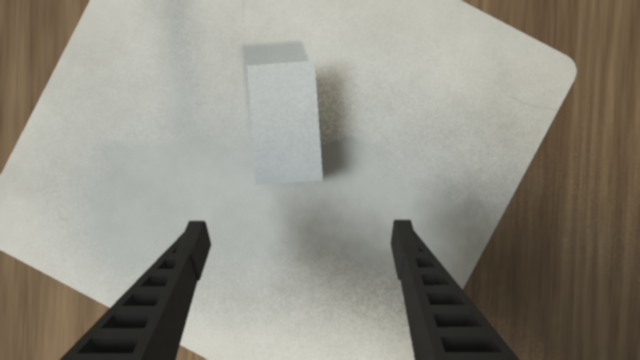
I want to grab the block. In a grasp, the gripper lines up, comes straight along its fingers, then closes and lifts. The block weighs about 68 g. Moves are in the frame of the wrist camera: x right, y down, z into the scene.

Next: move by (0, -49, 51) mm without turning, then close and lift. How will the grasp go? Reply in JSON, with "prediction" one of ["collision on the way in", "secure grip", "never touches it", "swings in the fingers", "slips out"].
{"prediction": "secure grip"}

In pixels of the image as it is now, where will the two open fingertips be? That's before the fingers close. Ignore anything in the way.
(235, 131) and (373, 130)

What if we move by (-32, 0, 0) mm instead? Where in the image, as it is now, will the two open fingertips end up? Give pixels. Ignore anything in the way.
(132, 233) and (314, 231)

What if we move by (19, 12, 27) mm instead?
(264, 250) and (421, 249)

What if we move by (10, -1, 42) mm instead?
(251, 219) and (396, 218)

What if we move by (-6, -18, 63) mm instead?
(230, 187) and (361, 186)
